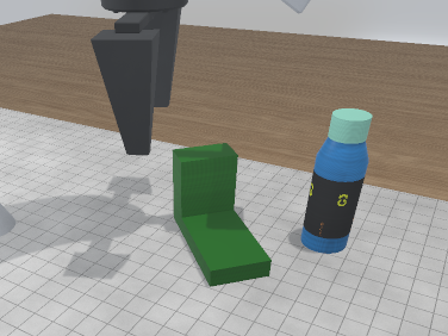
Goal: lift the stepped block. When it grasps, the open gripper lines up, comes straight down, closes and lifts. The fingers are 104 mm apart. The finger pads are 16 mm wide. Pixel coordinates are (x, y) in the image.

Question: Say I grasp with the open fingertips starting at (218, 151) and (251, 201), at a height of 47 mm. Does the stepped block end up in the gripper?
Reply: Yes
